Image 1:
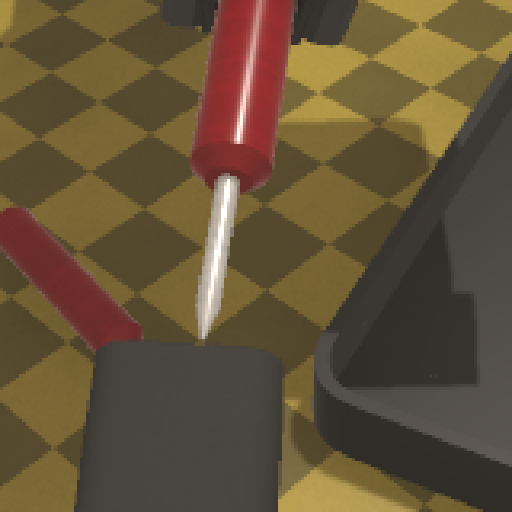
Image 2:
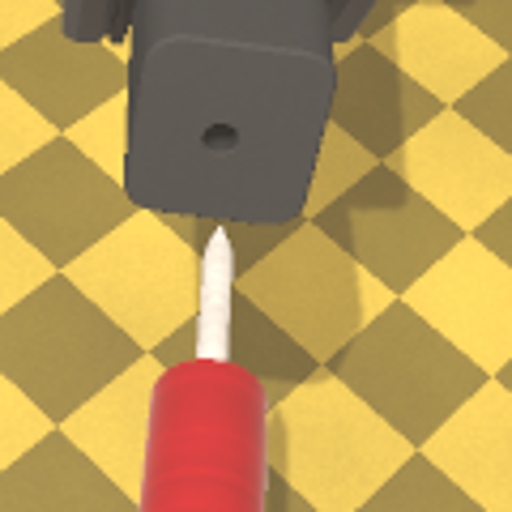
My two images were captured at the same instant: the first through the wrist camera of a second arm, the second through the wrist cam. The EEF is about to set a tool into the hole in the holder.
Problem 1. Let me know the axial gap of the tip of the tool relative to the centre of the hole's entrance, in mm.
7.9
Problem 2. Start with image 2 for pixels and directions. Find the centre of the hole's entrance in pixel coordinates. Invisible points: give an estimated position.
(220, 139)
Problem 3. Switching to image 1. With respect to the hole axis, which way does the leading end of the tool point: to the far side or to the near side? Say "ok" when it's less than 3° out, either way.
ok
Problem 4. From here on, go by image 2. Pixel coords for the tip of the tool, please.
(220, 227)
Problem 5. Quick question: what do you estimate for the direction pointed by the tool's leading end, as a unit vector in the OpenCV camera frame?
[0.08, -0.63, 0.78]
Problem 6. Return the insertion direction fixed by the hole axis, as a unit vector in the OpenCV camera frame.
[0.02, -0.63, 0.78]
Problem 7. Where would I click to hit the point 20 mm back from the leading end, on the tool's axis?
(210, 383)
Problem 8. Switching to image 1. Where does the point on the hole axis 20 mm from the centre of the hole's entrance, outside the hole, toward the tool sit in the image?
(215, 220)
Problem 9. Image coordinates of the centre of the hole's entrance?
(199, 391)
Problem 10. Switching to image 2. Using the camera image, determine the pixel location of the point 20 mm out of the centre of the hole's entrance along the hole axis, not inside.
(225, 282)
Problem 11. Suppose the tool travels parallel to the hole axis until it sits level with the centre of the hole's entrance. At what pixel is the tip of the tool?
(218, 174)
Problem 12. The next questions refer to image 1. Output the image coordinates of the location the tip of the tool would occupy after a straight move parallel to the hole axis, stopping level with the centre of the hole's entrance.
(196, 408)
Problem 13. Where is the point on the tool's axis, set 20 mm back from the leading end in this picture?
(228, 182)
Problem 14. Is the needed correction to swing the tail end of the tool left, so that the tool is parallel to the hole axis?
Yes
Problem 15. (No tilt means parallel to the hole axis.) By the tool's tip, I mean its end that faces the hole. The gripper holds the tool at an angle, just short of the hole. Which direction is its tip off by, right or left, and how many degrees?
Left, 3 degrees
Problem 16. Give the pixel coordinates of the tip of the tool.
(202, 339)
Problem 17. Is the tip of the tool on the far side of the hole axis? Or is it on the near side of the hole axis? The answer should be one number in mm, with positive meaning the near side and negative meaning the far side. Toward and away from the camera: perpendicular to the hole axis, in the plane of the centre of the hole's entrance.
-4.1
